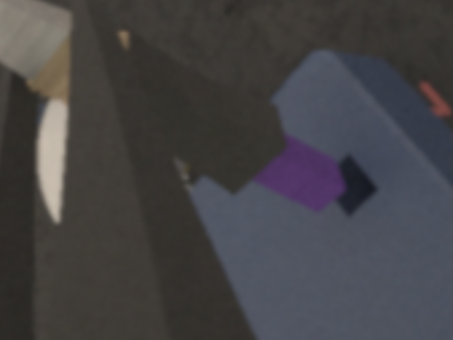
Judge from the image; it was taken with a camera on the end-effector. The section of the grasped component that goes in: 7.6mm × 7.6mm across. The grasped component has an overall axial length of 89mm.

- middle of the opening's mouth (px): (348, 185)
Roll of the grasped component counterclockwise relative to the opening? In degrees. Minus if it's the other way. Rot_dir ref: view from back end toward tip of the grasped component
-4
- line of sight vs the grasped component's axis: 53 deg
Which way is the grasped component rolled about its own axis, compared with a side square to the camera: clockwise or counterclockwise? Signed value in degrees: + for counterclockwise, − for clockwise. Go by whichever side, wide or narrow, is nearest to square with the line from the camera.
-35
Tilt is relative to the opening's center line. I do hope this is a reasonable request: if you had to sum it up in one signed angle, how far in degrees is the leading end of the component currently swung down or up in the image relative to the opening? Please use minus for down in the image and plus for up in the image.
-24°
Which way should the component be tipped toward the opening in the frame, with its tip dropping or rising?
rising
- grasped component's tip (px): (327, 186)
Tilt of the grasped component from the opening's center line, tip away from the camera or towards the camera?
towards
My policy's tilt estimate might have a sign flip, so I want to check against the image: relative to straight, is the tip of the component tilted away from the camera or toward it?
The tip is tilted toward the camera.
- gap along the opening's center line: 5.2 mm
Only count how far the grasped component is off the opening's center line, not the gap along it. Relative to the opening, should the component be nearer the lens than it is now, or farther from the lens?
Nearer
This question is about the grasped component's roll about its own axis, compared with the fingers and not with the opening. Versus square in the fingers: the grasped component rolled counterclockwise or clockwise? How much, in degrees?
clockwise, 3 deg
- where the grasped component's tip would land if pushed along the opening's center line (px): (342, 185)
